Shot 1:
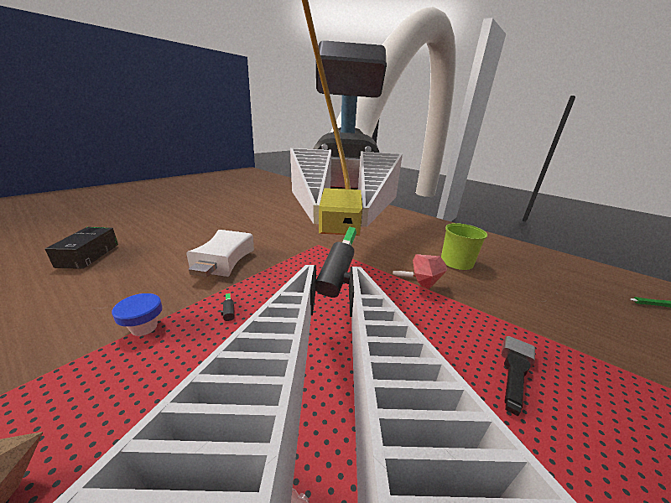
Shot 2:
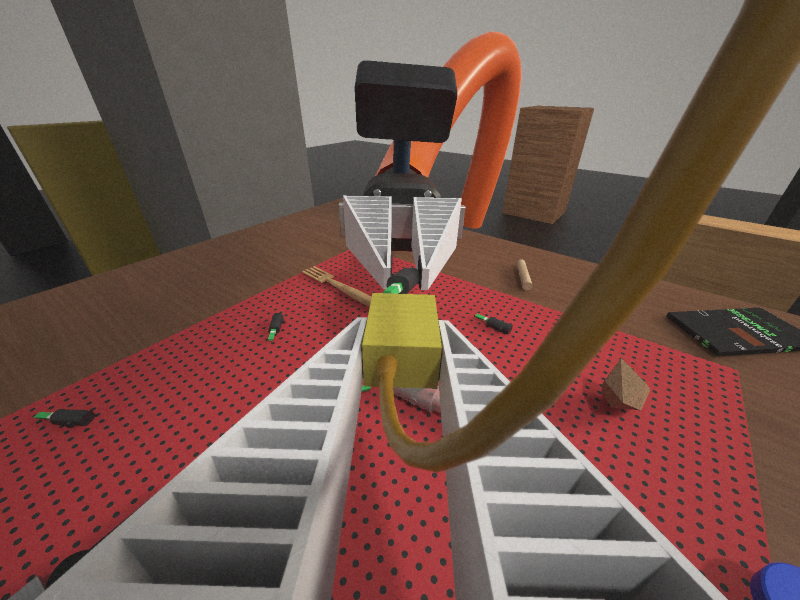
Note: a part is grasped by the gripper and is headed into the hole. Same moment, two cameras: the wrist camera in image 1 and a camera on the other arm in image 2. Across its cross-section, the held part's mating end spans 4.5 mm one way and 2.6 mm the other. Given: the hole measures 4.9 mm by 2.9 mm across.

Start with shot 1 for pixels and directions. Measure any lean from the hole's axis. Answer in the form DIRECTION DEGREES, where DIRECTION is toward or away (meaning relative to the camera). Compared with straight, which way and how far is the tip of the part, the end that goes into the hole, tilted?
toward 14
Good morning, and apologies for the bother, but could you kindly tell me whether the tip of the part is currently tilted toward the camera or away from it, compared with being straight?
Toward
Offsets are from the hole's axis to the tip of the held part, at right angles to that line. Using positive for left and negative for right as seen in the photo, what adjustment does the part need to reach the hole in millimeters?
+2.2 mm
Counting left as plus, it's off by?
-2.2 mm
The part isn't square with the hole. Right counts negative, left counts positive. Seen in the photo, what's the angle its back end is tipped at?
15°
